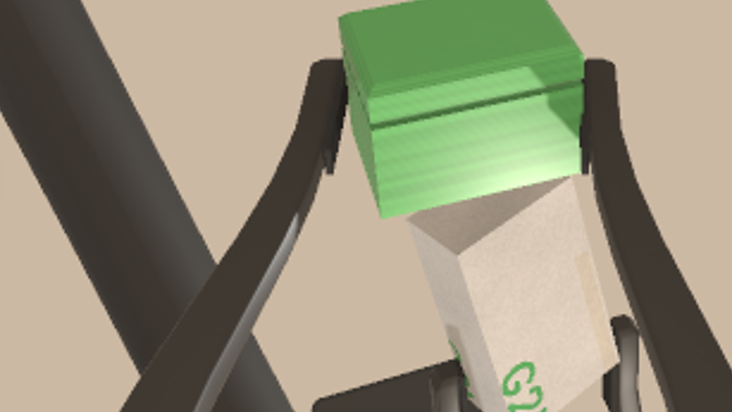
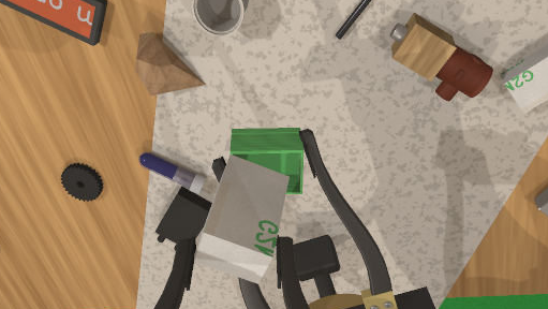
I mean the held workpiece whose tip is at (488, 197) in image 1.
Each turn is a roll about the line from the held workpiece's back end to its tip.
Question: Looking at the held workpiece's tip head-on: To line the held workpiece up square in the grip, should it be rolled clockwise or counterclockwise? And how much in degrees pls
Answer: 20.0° clockwise
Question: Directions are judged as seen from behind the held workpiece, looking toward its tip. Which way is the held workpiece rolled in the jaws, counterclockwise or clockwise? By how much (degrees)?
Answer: 20.0° clockwise
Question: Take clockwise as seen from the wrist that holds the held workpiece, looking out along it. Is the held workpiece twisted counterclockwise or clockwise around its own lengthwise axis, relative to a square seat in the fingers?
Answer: clockwise
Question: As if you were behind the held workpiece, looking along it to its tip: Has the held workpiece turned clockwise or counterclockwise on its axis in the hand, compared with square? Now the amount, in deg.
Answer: 20.0° clockwise
